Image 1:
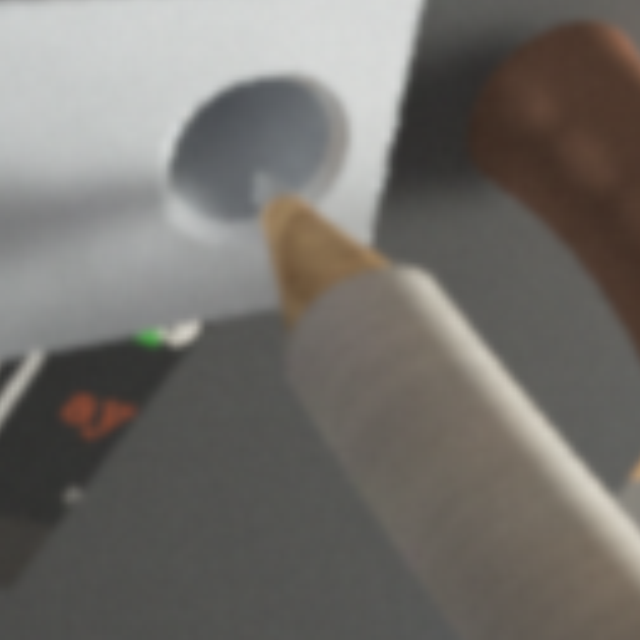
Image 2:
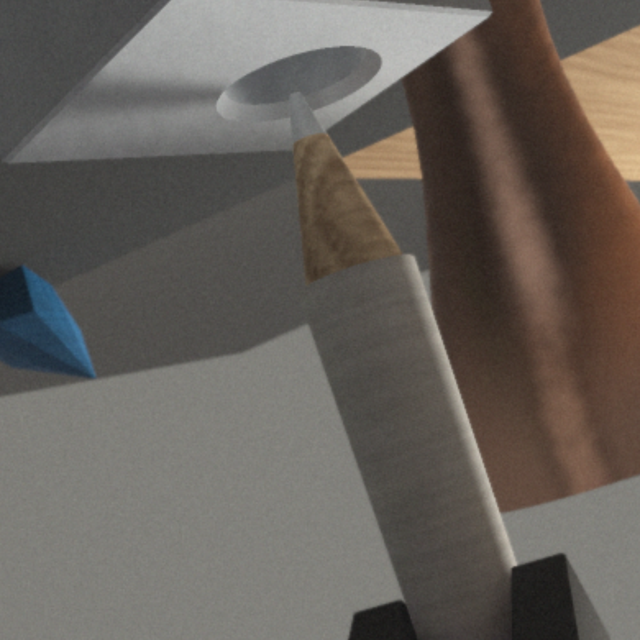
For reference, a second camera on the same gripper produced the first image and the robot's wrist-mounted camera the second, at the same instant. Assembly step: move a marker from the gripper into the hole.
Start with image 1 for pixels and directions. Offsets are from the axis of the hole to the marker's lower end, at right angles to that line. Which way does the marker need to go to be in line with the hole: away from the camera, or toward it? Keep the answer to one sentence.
It needs to go toward the camera.
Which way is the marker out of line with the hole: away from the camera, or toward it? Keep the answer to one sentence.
It is out of line away from the camera.
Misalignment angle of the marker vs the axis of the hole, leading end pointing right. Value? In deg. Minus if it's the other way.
0.0
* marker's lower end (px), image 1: (260, 178)
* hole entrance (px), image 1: (256, 161)
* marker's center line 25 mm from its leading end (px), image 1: (365, 337)
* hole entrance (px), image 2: (300, 86)
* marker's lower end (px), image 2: (294, 94)
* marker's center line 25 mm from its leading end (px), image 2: (357, 278)
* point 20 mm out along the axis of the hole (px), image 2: (351, 236)
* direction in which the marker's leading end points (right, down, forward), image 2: [-0.31, -0.94, -0.11]
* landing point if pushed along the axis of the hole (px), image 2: (294, 93)
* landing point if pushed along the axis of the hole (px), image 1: (260, 177)
